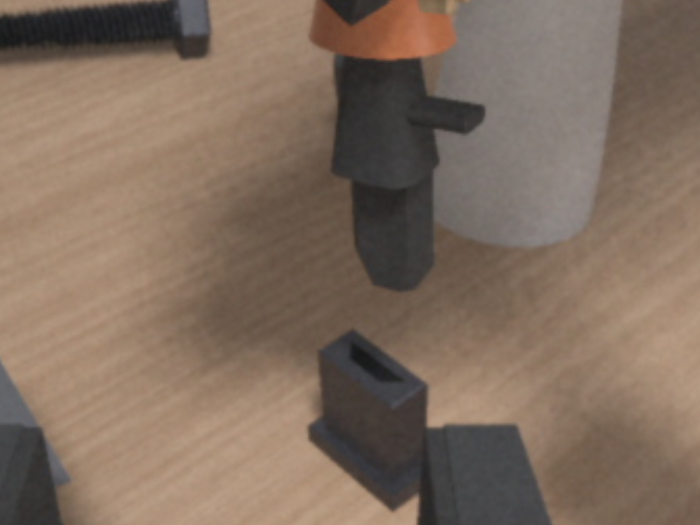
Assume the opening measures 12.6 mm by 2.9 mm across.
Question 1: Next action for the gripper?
Swing the grasped piece's tail end 9 deg toward the viewer, pivoting on its tip. Roll it 17 deg clockwise, as seen from its tail end. Move the grasped piece 3 mm to the left and 10 mm away from the viewer. Then push it straight in.
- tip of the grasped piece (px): (389, 286)
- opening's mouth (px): (371, 365)
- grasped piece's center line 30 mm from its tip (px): (381, 58)
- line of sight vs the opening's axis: 45 deg
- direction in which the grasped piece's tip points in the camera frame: [0.07, 0.78, 0.62]
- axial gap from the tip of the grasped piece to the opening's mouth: 24 mm
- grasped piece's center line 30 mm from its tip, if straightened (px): (385, 77)
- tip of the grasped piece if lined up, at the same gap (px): (366, 239)
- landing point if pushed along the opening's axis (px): (391, 412)
